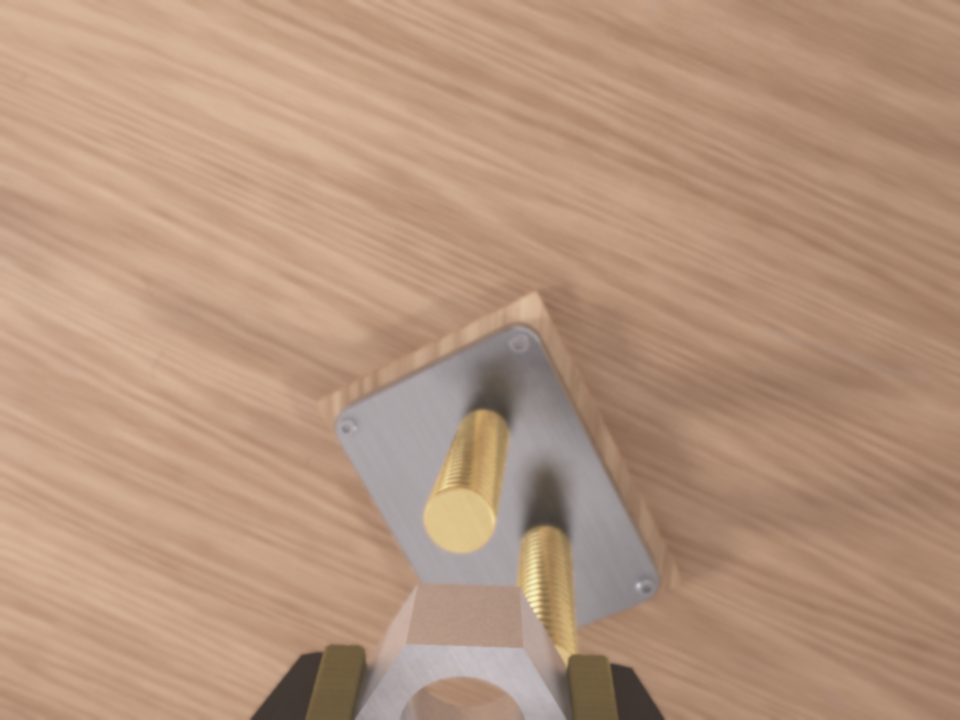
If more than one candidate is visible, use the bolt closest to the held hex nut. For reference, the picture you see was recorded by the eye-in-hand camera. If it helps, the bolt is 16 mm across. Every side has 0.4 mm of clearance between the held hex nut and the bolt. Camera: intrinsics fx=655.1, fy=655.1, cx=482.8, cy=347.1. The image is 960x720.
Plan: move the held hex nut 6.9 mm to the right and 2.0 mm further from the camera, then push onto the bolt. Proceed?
No. That move goes the wrong way. Swing the held hex nut's tail end 4.6 deg to the left, pivoting on its leading end. Move the held hex nut 6.9 mm to the left and 2.0 mm further from the camera. Then guide it straight on.
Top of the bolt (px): (458, 522)
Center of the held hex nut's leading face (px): (467, 659)
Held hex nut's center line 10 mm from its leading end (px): (463, 710)
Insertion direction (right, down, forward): [0.10, -0.22, 0.97]
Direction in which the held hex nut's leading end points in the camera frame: [0.02, -0.23, 0.97]
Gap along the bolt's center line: 43.4 mm
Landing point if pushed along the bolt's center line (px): (492, 521)
